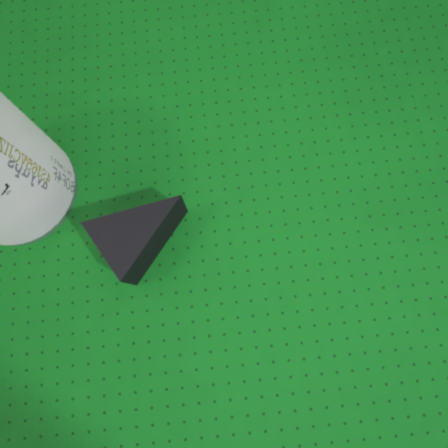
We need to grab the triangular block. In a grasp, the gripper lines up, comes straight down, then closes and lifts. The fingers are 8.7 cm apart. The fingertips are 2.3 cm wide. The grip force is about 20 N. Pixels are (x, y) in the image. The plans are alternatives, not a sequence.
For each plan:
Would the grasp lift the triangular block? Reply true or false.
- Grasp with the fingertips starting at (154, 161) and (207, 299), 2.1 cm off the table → true
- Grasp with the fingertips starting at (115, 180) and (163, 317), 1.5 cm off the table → true
